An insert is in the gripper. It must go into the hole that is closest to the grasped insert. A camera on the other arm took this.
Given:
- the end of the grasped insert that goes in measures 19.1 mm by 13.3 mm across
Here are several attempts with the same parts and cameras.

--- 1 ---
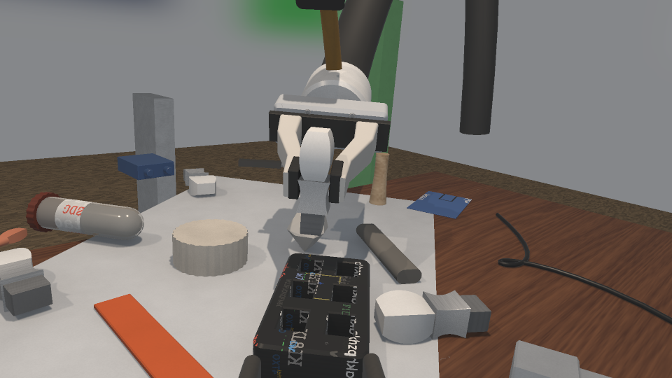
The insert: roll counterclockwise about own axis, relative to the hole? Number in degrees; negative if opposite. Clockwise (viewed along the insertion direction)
0
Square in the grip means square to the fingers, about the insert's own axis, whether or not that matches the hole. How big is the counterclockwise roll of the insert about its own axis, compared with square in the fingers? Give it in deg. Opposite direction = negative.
0
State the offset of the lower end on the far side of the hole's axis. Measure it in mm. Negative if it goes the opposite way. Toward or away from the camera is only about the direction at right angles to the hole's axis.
0
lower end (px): (312, 229)

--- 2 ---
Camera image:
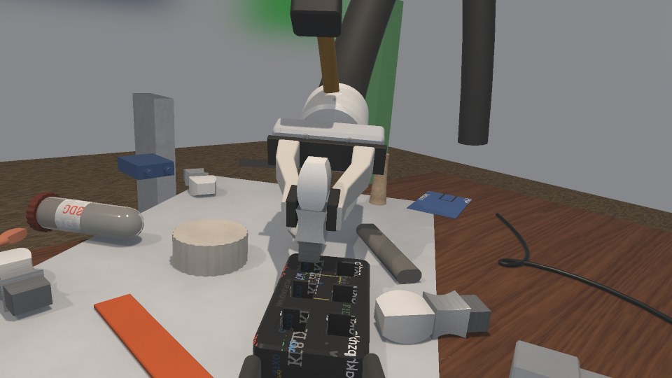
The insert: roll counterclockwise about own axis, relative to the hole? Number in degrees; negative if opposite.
0
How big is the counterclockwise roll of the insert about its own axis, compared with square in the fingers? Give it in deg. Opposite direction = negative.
0
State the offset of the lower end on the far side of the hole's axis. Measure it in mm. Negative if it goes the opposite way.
0
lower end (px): (310, 256)

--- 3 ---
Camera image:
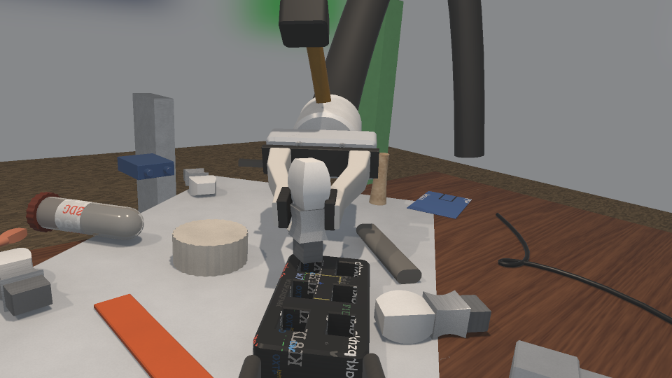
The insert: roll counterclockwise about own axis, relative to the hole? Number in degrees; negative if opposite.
30
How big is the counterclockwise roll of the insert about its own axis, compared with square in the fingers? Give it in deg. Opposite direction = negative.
30
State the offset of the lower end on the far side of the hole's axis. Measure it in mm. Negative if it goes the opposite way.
1
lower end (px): (307, 257)

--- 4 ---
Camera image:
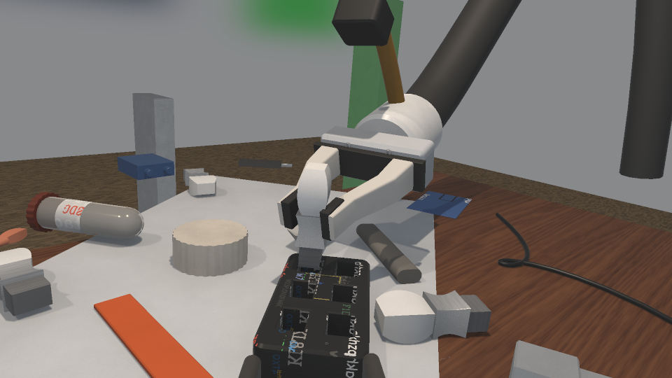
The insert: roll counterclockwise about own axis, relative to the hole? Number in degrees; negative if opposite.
0
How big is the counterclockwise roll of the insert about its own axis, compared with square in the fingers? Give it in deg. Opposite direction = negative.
26
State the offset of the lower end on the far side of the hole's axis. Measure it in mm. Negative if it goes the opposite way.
0
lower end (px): (310, 261)

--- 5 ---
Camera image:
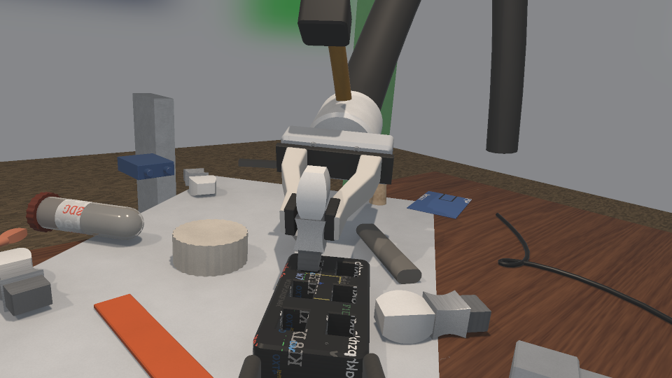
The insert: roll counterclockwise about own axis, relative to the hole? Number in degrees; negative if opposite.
0
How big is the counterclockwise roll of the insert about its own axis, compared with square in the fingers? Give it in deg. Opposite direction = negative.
5
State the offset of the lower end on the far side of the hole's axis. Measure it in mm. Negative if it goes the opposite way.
0
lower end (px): (309, 264)

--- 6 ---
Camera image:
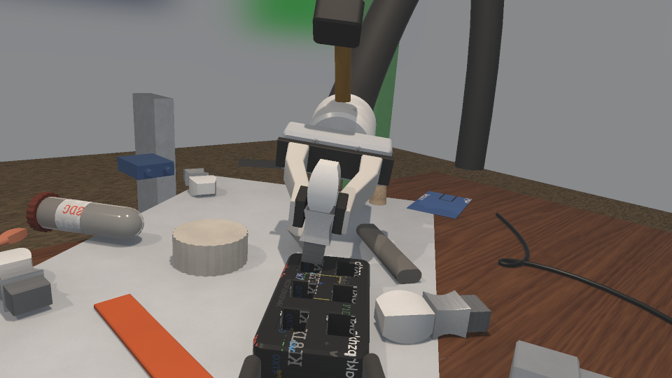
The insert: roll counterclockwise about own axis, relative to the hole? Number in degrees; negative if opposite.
0
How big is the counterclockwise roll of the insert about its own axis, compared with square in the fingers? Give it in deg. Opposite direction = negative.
0
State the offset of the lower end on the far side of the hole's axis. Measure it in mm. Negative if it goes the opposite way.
2
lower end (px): (312, 258)

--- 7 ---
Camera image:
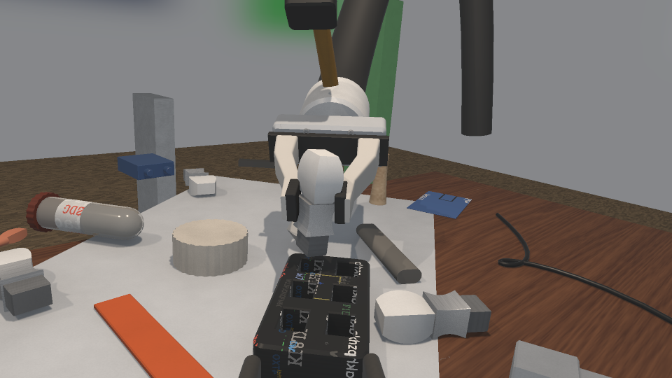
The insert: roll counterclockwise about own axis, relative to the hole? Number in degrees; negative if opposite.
32
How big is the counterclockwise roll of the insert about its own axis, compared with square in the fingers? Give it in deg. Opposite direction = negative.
32
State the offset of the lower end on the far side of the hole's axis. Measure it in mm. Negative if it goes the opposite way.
-2
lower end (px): (310, 250)

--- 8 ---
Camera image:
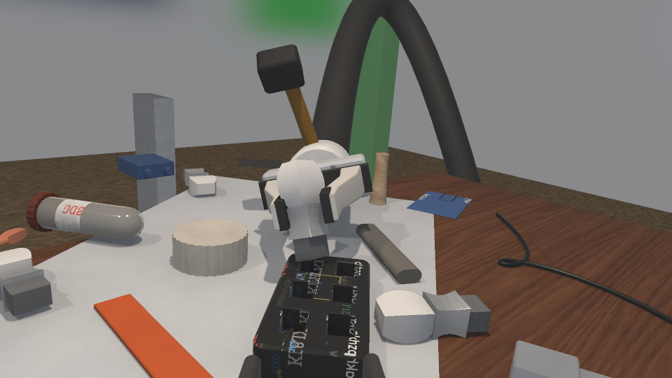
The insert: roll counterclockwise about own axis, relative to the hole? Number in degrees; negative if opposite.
-30
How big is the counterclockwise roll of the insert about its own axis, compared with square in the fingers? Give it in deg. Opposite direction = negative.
-30
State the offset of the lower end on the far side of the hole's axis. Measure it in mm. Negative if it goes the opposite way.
0
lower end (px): (313, 258)
